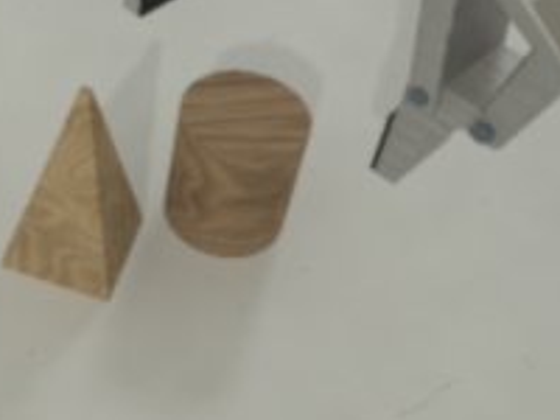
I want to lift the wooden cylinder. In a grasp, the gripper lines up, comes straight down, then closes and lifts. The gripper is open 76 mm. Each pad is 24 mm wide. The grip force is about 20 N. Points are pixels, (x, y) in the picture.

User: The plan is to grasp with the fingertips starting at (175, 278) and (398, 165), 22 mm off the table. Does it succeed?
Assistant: No.
